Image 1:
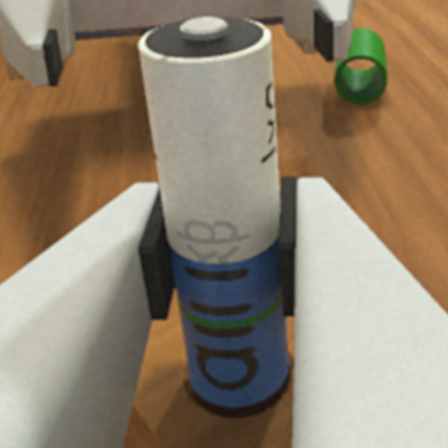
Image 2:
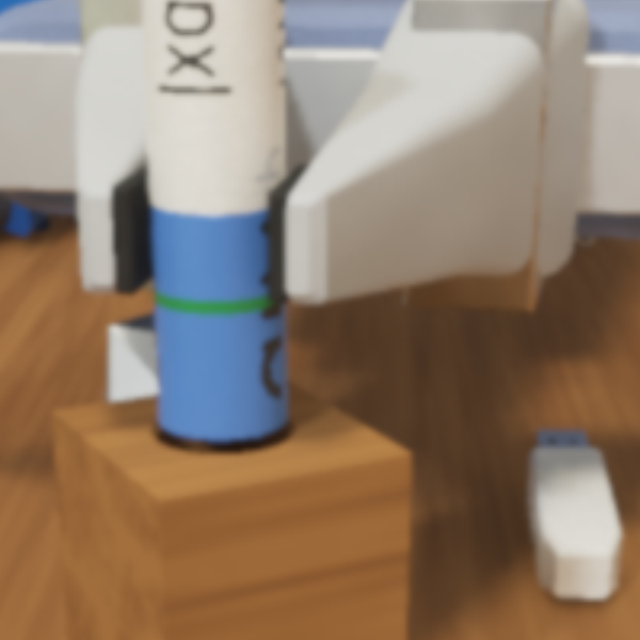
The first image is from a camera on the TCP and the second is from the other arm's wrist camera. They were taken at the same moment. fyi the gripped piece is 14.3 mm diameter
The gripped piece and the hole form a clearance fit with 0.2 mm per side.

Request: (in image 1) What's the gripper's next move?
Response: It's lined up and straight, so slide it straight in.
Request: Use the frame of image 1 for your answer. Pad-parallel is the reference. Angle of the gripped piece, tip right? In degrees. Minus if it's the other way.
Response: 0
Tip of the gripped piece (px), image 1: (239, 367)
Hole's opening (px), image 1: (239, 371)
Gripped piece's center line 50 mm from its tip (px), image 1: (204, 35)
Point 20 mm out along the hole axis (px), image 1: (227, 261)
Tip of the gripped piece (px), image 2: (223, 421)
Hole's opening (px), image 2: (223, 429)
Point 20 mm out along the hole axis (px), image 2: (219, 251)
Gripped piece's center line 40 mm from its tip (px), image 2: (214, 46)
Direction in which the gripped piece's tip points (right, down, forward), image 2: [0.02, 0.91, 0.42]
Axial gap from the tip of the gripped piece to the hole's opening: 0.9 mm
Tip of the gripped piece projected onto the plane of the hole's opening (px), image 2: (223, 429)
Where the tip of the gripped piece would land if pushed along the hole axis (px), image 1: (239, 372)
